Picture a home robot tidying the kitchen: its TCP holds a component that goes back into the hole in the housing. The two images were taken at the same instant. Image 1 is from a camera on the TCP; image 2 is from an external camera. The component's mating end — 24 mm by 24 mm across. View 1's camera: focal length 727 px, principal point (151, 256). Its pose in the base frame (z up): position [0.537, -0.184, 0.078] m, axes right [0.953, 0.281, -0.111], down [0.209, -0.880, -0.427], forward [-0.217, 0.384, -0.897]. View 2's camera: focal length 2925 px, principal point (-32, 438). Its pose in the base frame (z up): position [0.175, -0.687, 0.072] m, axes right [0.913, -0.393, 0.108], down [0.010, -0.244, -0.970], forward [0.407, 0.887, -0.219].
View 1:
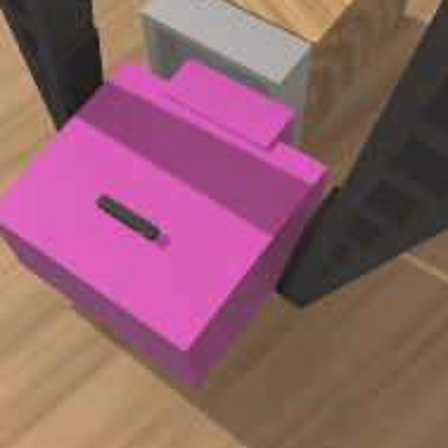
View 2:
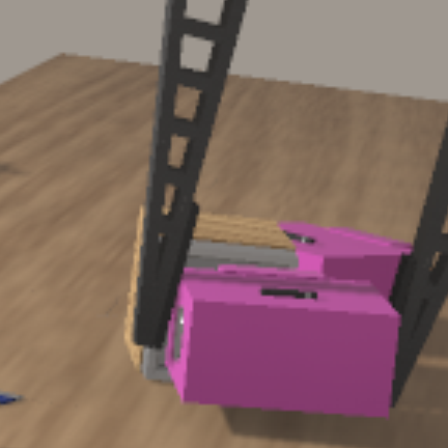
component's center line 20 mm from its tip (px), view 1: (184, 192)

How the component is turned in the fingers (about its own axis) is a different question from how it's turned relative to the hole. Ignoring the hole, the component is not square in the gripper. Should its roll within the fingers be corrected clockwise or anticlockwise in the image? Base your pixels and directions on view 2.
Clockwise
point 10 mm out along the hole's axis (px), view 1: (181, 132)
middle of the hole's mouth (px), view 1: (210, 99)
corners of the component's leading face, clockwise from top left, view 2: (220, 265), (317, 273), (306, 368), (210, 360)
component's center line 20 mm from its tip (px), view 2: (274, 333)
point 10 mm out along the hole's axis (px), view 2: (226, 326)
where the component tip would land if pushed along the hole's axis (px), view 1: (248, 115)

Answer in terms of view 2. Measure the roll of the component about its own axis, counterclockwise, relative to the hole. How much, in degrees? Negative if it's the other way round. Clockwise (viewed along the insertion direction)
+2
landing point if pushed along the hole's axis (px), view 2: (263, 315)
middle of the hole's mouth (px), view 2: (221, 318)
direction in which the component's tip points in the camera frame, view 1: [0.61, -0.74, 0.27]
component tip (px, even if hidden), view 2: (263, 317)
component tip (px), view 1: (243, 120)
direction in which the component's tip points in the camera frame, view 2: [-0.03, -0.23, 0.97]
